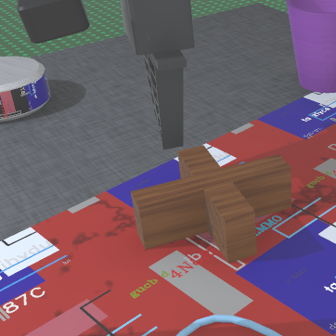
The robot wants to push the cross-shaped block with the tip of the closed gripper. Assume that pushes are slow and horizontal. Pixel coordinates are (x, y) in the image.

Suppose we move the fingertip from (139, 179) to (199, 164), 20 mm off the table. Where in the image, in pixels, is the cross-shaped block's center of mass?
(215, 199)

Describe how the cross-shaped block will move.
It slides, and turns clockwise by about 20° (seen from above).
